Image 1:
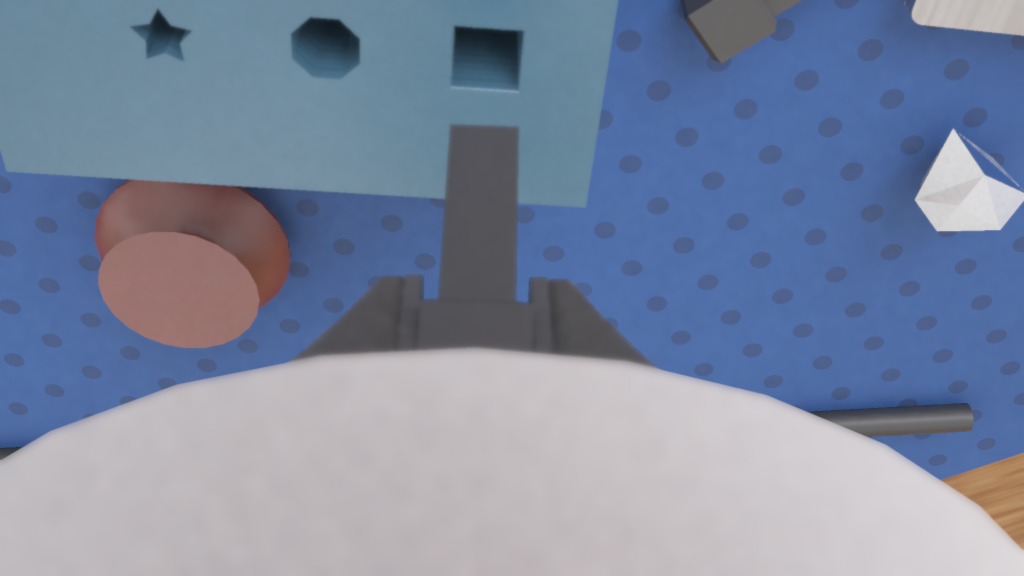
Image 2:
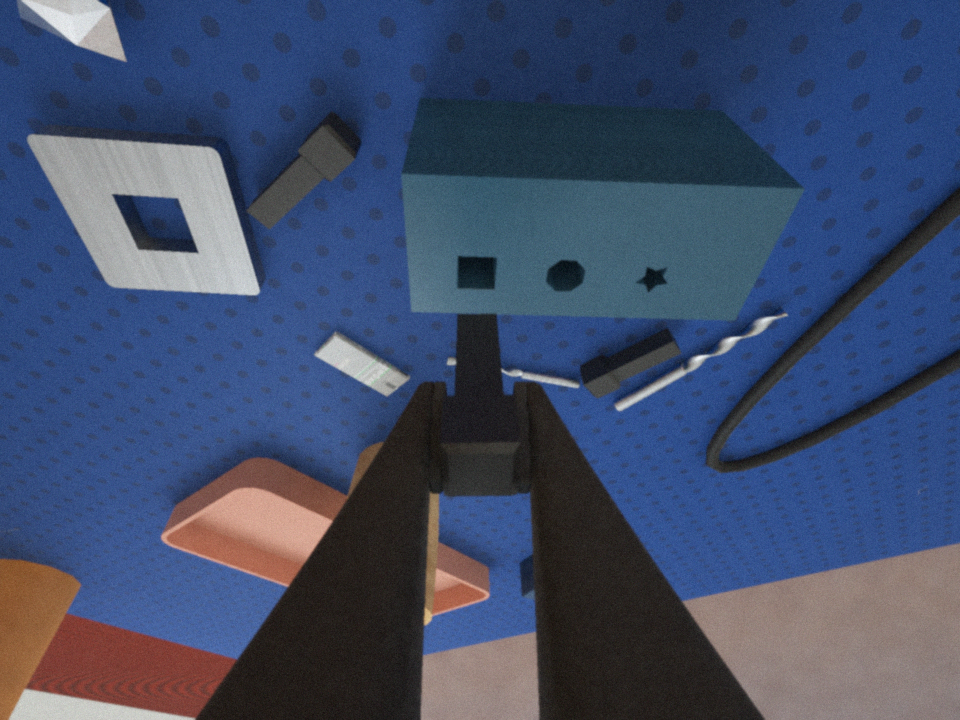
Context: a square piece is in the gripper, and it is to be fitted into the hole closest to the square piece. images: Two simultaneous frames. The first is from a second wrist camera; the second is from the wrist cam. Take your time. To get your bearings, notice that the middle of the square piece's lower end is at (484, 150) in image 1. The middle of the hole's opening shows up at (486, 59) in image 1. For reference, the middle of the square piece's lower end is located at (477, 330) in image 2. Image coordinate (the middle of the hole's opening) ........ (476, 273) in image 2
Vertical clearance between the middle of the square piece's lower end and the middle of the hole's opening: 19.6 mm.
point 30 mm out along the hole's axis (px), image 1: (482, 205)
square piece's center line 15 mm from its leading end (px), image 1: (479, 250)
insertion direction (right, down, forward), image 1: [0.00, -0.67, 0.74]
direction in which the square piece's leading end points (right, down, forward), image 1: [0.01, -0.78, 0.63]
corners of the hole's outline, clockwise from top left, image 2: (457, 256), (497, 257), (494, 289), (457, 288)
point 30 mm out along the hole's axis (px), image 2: (477, 368)
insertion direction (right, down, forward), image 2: [-0.01, -0.70, 0.71]
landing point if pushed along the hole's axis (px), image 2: (476, 273)
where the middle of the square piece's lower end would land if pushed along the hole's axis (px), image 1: (486, 60)
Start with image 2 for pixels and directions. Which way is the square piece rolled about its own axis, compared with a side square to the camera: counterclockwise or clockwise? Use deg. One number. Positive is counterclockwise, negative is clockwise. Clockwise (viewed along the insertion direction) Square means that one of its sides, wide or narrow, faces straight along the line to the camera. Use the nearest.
-1
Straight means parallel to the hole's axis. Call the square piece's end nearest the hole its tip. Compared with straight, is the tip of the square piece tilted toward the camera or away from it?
The tip is tilted 9° away from the camera.
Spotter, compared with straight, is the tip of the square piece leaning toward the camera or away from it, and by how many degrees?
Away from the camera, 9°
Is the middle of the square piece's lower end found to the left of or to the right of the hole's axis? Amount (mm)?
0.0 mm
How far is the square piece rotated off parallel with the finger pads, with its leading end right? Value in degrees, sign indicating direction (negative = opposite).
-1
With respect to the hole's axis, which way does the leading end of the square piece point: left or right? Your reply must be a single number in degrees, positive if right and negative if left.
-1
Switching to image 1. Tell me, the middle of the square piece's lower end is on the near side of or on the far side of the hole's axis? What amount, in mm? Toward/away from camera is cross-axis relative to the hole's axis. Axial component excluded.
far side, 0.1 mm
